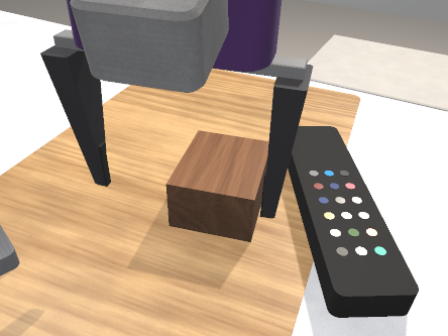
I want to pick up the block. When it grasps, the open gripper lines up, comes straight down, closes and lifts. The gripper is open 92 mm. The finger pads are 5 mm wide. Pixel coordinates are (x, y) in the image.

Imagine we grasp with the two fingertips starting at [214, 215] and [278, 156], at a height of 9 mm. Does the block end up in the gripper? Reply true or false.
false
